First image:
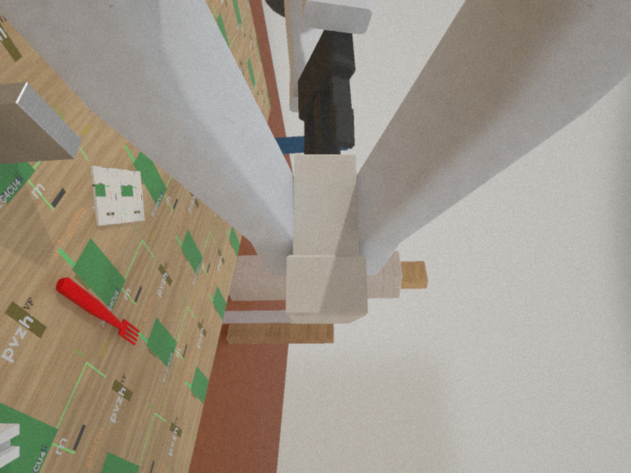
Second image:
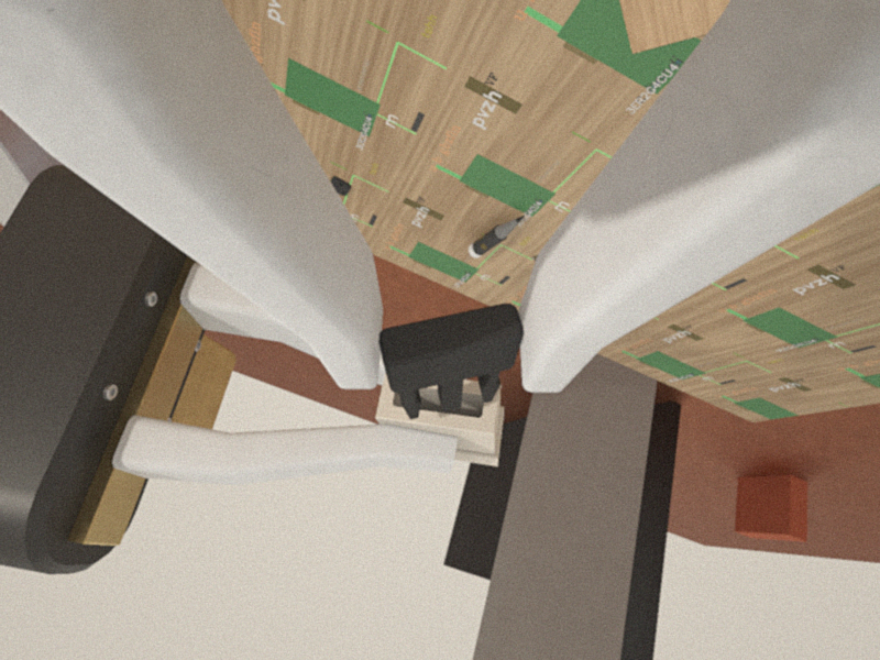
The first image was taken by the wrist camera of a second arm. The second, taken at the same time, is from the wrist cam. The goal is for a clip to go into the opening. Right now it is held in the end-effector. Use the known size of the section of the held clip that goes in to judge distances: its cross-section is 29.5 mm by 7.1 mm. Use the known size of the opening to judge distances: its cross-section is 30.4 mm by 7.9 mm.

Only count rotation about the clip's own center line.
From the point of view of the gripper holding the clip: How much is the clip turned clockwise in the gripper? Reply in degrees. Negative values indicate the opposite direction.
-14
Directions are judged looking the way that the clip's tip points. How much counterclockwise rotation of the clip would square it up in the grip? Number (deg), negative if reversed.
-14
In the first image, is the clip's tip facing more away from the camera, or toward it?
Toward
